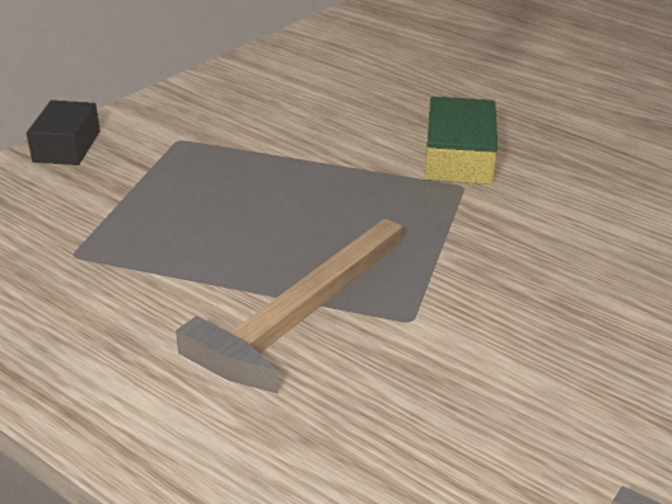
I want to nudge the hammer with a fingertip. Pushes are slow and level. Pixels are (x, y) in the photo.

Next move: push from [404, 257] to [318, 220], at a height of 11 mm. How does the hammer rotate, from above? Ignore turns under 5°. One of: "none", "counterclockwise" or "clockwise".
counterclockwise
